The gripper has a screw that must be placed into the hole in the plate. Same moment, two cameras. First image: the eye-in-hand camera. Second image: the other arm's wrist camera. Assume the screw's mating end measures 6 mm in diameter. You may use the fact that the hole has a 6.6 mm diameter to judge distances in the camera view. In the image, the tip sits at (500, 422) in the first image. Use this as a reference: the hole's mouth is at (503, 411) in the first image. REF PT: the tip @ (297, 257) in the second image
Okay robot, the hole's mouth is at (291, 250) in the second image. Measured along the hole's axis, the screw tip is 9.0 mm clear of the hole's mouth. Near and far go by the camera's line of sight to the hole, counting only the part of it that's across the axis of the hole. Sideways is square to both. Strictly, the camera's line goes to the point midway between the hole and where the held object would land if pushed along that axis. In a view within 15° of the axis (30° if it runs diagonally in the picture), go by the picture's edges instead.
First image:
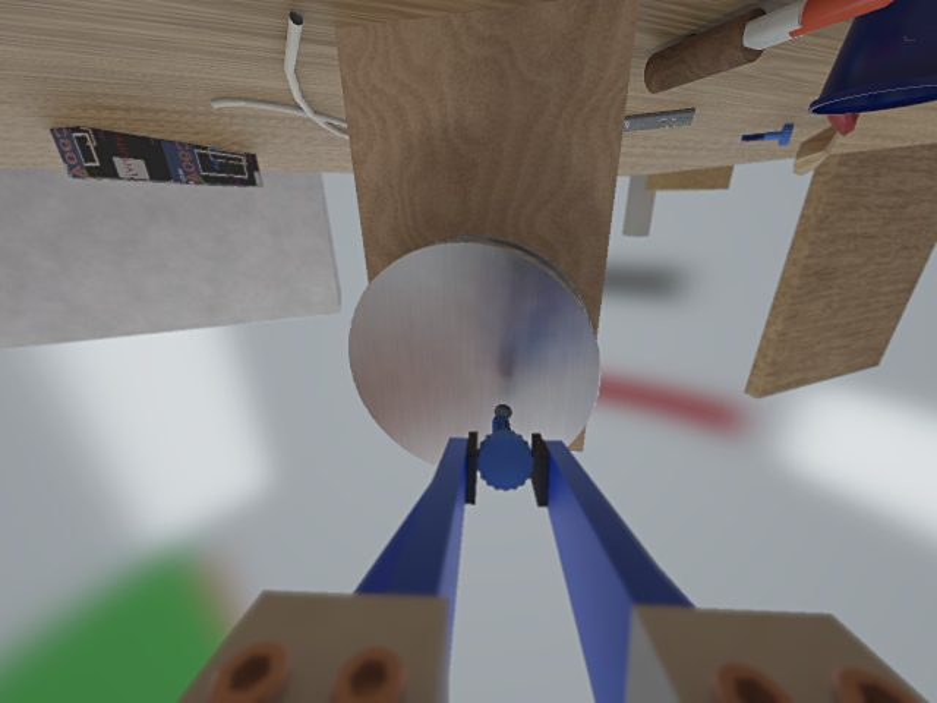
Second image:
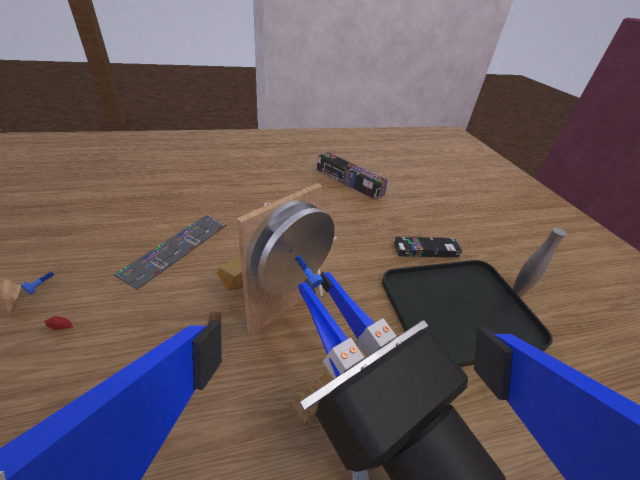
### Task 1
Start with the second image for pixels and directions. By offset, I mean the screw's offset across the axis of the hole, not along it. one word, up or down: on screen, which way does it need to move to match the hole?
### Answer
up
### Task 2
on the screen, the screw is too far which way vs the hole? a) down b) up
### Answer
a
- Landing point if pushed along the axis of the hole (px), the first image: (504, 407)
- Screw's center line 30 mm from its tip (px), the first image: (505, 463)
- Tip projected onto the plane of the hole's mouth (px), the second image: (290, 251)
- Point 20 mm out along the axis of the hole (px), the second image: (306, 262)
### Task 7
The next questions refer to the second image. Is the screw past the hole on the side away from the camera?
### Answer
Yes
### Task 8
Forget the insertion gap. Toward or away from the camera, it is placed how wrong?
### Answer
Too far away from the camera
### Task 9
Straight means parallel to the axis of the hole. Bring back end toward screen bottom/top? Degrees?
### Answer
Toward screen top, 17°
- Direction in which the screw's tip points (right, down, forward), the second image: [-0.54, -0.73, 0.41]
